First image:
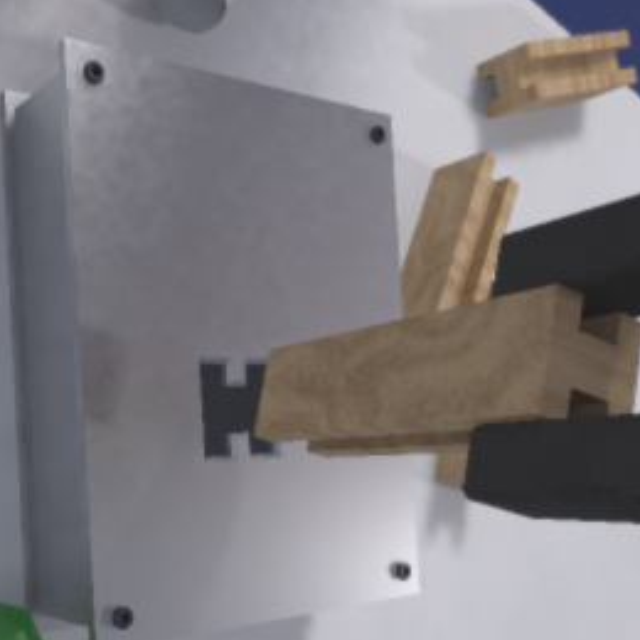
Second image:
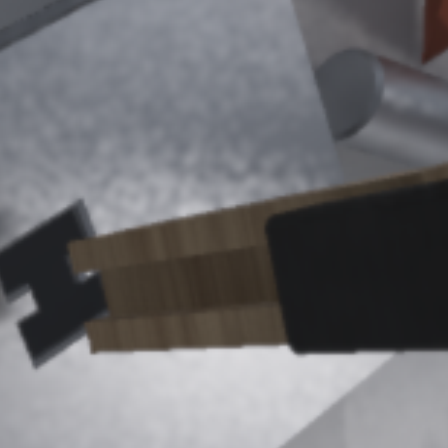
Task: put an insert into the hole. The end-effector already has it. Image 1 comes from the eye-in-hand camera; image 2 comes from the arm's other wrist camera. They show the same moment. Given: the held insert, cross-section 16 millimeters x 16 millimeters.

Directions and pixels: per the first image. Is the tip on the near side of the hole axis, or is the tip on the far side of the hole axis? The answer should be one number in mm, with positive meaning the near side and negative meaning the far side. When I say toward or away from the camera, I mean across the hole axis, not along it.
0.2

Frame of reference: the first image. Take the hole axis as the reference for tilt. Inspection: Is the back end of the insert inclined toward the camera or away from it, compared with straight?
The back end is inclined 7° toward the camera.

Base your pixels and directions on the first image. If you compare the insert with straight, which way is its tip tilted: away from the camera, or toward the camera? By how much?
Away from the camera, 7 degrees

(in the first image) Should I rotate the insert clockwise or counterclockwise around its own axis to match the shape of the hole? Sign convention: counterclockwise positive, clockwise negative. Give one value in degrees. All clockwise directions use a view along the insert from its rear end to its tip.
16

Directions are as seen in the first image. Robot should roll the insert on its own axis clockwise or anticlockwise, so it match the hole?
anticlockwise

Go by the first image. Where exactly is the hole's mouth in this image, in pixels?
(241, 408)

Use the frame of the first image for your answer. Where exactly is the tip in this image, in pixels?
(298, 404)

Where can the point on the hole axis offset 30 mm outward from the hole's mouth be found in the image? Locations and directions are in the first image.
(363, 394)

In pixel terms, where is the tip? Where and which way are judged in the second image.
(123, 286)

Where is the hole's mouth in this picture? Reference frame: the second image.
(58, 283)

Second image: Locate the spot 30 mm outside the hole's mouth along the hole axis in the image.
(201, 290)

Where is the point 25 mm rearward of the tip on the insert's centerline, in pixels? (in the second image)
(252, 270)

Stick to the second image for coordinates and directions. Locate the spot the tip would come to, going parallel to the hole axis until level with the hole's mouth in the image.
(56, 283)

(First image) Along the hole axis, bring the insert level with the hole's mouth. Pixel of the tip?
(240, 410)

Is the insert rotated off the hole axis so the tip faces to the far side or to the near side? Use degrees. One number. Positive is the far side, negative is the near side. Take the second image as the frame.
4

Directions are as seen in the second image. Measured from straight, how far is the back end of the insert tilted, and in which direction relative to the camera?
4°, toward the camera
